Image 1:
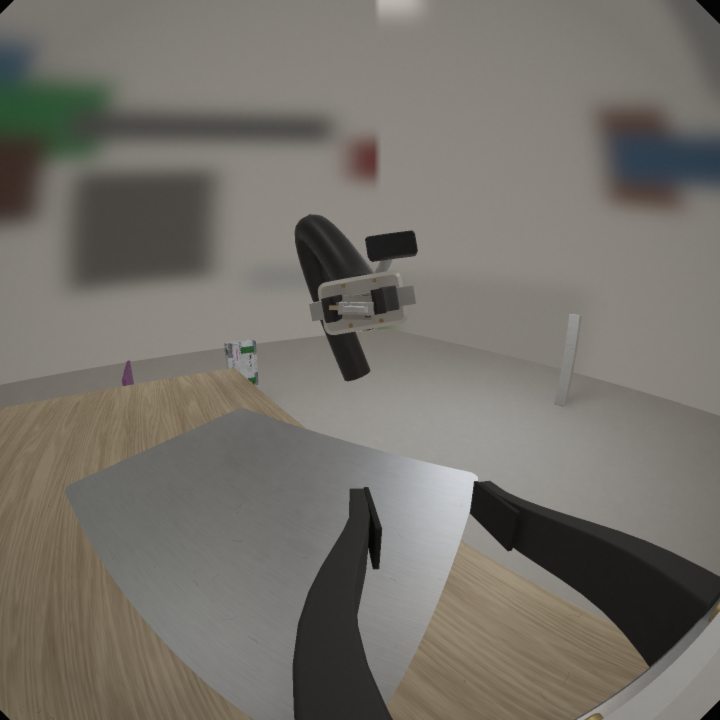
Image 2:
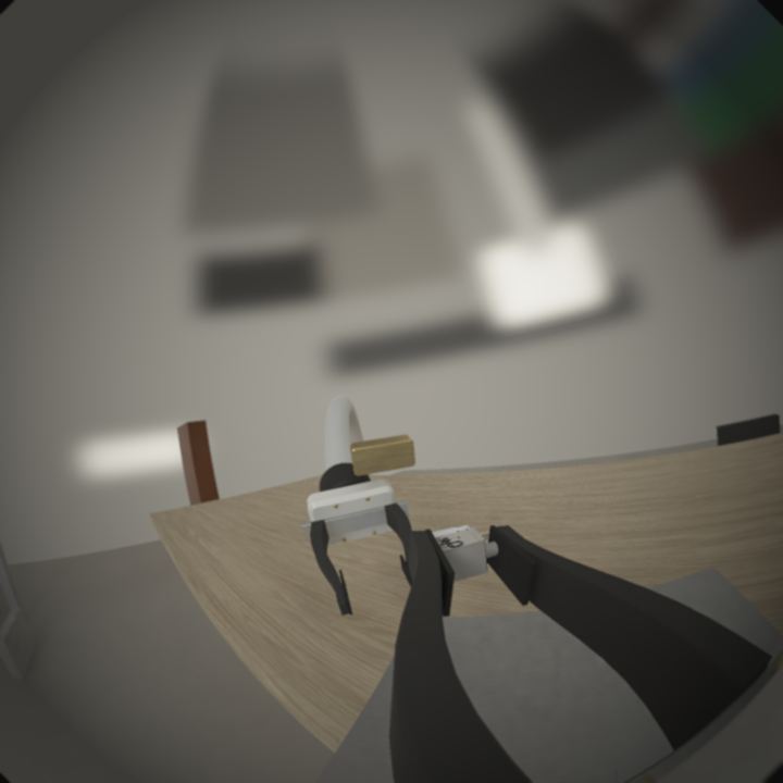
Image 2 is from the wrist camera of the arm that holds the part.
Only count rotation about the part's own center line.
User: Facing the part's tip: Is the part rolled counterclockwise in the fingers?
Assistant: no

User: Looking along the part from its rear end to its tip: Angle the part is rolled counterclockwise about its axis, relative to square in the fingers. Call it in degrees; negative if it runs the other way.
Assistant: 11.4
